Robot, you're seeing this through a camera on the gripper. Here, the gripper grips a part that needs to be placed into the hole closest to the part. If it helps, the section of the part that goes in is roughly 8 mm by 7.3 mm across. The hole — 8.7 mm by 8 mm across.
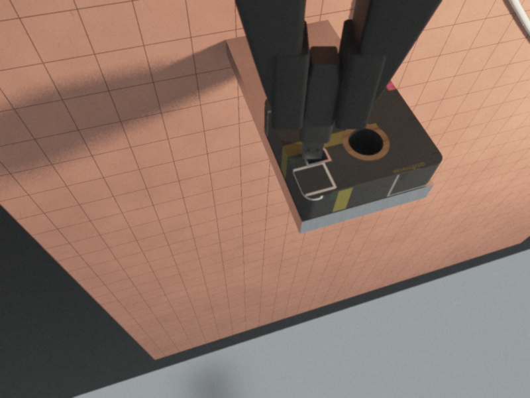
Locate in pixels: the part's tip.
[310, 152]
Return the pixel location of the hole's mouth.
[315, 154]
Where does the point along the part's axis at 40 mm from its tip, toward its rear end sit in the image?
[322, 73]
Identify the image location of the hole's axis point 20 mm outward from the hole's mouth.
[321, 121]
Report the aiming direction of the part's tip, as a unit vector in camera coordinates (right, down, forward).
[0.00, 0.56, 0.83]
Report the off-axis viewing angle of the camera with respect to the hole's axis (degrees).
38 degrees
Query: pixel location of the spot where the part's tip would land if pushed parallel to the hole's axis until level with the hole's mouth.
[310, 154]
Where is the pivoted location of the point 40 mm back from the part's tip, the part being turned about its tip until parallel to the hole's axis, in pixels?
[324, 76]
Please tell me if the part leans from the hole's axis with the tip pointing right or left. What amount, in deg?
right, 1 degree
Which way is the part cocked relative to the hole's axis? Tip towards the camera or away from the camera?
towards
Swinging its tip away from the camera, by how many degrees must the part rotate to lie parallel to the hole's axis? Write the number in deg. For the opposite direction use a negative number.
2
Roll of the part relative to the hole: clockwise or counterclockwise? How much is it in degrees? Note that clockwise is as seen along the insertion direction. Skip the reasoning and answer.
clockwise, 18 degrees
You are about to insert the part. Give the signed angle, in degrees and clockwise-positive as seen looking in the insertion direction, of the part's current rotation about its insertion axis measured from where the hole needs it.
+18°
